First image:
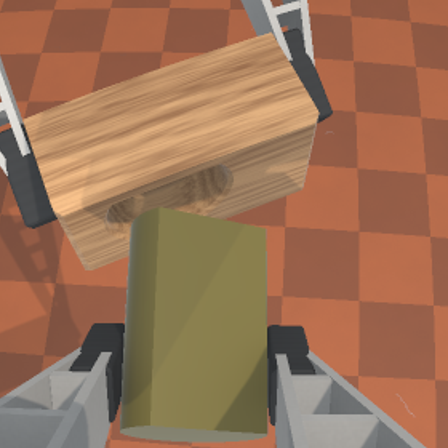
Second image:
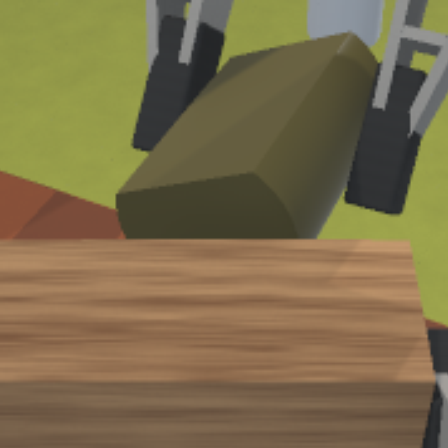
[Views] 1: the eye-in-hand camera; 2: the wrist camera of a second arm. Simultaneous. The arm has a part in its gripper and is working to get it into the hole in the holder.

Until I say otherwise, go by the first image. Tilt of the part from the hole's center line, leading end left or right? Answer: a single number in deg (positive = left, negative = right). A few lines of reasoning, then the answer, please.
Leading end at [198, 232]
30 mm back along its center line: [194, 376]
If it were straight, that would be at [256, 364]
The difference has a component of 61.3 px left
At about 5.21 px/mm, that's 61.3 / 5.21 = 11.8 mm
Its rear end leans asin(11.8 / 30) = 23° that way, so its leading end points right
Final answer: -23
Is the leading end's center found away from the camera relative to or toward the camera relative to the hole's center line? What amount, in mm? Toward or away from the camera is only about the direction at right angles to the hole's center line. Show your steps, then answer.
The first image: leading end at [198, 232], hole at [169, 203]
The second image: leading end at [205, 230], hole at [223, 309]
Let g be the gap along the axis, d the offset away from the first image's camera, and s the offset to the right in the first image
s ≈ 3.1 mm
In the first image it looks 7.8 mm out along the axis: 0.9 g + 0.44 d = 7.8
In the second image it looks 10.9 mm out along the axis: 0.7 g - 0.71 d + 0.08 s = 10.9
Solving: g = 10.8 mm, d = -4.4 mm
Final answer: Toward, 4.4 mm
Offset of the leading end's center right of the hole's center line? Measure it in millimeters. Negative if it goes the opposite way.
3.1
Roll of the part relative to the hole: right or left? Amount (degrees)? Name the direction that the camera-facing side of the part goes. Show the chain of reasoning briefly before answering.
Across its leading end, its midline runs from [134, 220] to [258, 243]
Matched to the hole, that would run from [131, 232] to [266, 233]
So it's rolled about 25° right
Final answer: Right, 25 deg
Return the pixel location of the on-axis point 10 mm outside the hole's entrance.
[186, 242]
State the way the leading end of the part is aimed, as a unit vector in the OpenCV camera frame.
[0.02, -0.95, 0.30]
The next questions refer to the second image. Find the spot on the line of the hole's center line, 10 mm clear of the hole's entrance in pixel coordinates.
[223, 259]
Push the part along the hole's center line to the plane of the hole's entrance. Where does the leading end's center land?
[203, 283]
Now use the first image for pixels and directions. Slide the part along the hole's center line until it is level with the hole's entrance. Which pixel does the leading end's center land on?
[179, 189]
